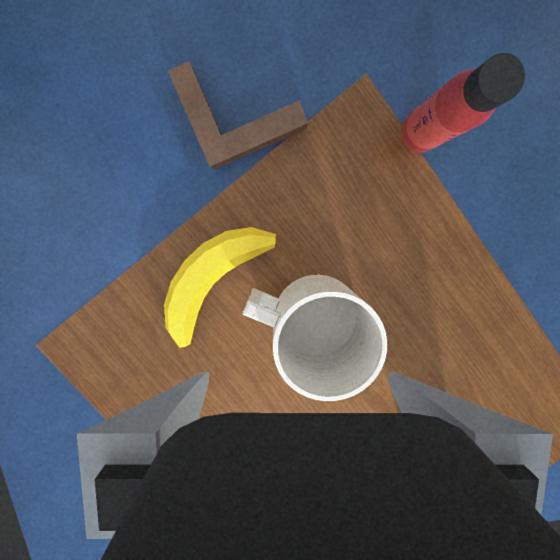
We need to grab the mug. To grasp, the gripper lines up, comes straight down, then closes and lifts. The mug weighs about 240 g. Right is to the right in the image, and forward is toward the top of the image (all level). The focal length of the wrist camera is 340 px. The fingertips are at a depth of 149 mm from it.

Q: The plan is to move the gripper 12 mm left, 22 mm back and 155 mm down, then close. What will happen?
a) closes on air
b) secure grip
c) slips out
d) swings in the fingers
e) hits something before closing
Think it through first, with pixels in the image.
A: Open fingertips: (230, 324) and (318, 325)
Their height above the table: 40 mm
Way in: clear.
The fingers overlap it by 50 mm from their tips.
Width at the pads: 5 mm
Once gripped, the pads press on it about 5° from head-on.
Weight: about 240 g
Center of mass: (315, 325), 36 mm horizontally from the middle of where it's gripped
The pads can hold that.
Answer: b

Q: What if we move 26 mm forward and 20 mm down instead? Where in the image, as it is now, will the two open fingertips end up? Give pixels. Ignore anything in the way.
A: (215, 309) and (378, 309)

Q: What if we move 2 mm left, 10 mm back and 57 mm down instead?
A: (224, 351) and (353, 351)
